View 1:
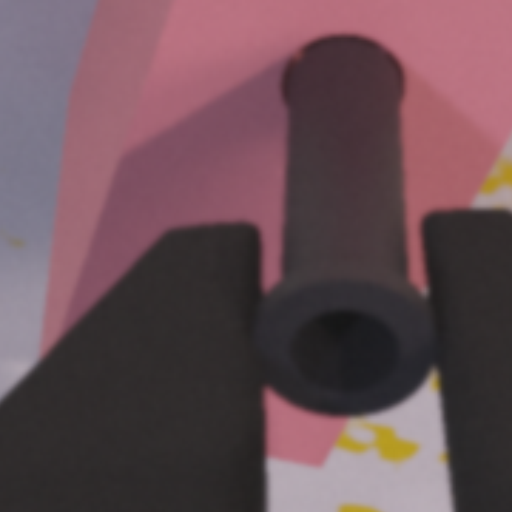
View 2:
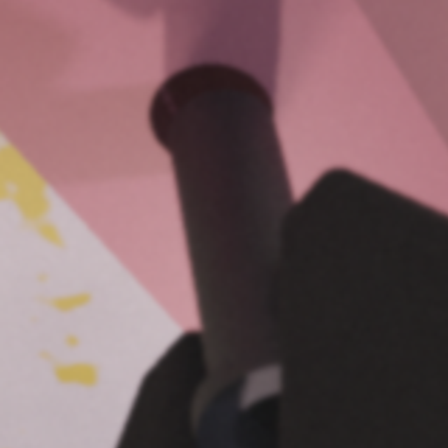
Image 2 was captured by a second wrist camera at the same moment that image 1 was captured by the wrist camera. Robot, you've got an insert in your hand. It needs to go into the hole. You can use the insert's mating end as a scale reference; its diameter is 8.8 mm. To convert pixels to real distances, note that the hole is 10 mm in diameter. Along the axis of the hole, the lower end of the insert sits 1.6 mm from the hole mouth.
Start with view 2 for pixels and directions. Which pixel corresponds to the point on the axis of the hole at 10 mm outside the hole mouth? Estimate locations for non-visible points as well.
(215, 196)

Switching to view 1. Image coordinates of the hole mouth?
(343, 86)

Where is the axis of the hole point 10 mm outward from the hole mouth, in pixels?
(349, 167)

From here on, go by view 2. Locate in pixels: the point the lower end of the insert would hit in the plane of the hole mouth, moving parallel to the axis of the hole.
(222, 123)

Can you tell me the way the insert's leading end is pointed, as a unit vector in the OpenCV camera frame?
[-0.19, -0.76, 0.63]

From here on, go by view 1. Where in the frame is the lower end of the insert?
(344, 88)

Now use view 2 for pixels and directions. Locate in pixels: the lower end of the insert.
(222, 136)

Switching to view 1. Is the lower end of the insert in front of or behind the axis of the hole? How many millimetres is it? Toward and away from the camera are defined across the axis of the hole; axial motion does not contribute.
in front, 1.0 mm

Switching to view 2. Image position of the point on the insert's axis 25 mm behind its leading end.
(270, 358)

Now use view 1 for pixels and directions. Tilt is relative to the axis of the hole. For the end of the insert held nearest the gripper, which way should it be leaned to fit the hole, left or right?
right

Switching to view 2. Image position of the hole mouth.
(211, 117)

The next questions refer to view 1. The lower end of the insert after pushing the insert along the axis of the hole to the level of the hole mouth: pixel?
(343, 76)

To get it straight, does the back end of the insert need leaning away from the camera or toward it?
Away from the camera
